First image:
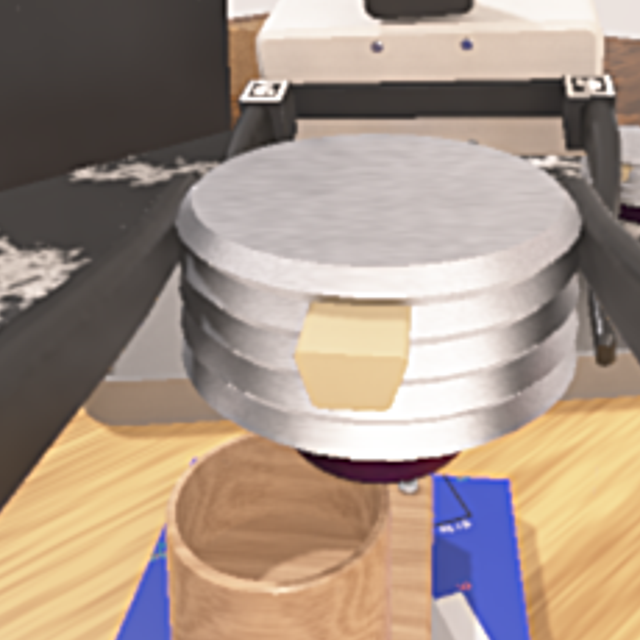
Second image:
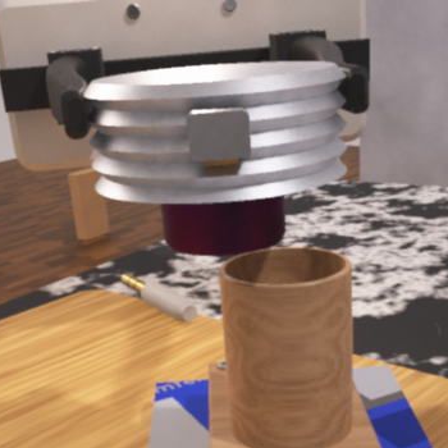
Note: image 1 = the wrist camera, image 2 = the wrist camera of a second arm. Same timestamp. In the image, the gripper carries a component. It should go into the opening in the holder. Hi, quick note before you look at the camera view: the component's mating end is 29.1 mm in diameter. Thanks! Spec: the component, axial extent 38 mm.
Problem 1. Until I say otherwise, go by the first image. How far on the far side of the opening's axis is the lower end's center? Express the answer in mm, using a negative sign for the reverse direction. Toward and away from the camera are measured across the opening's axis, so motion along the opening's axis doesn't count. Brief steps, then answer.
The first image: lower end at (377, 421), opening at (278, 497)
The second image: lower end at (225, 239), opening at (284, 265)
Let g be the gap along the axis, d the offset away from the first image's camera, and s the offset to the right in the first image
s ≈ 15.2 mm
In the first image it looks 9.1 mm out along the axis: 0.78 g + 0.62 d - 0.04 s = 9.1
In the second image it looks 6.8 mm out along the axis: 0.96 g - 0.28 d - 0.06 s = 6.8
Solving: g = 9.2 mm, d = 4.1 mm
Final answer: +4.1
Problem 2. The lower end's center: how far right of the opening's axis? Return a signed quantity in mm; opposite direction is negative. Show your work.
Lower end at (377, 421), opening at (278, 497)
Gap along the axis ≈ 9.3 mm
Pushed straight in, it lands at (378, 476)
Its miss has a component of 99.5 px right
Scale that way ≈ 6.55 px/mm
Offset = 99.5 / 6.55 = 15.2 mm
Final answer: +15.2
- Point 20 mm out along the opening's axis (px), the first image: (275, 374)
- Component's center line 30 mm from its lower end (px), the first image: (376, 235)
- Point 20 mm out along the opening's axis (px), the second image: (281, 185)
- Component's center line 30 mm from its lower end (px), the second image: (215, 108)
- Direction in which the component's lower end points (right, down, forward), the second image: [0.07, 0.91, 0.41]
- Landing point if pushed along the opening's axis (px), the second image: (228, 276)
